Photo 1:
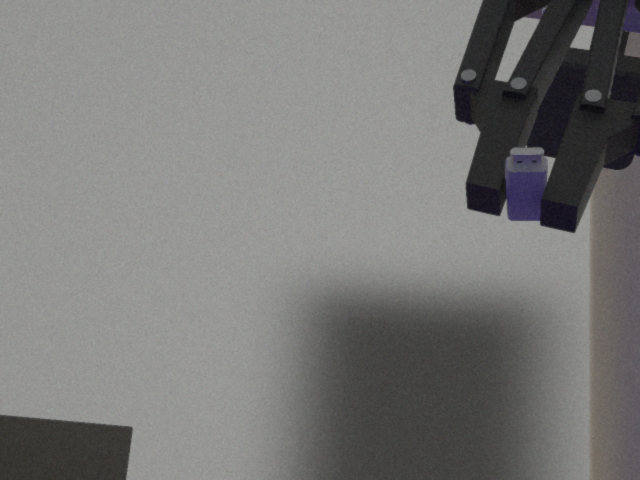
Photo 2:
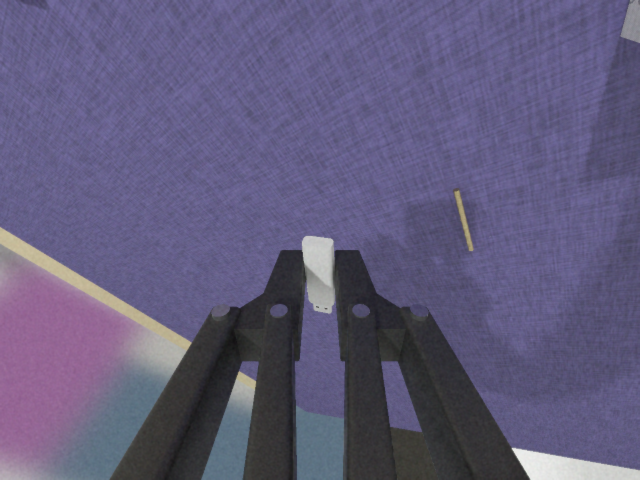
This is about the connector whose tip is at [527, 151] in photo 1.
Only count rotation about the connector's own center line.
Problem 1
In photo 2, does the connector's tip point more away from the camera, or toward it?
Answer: away

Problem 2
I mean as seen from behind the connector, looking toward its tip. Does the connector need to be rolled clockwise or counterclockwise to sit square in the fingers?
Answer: counterclockwise
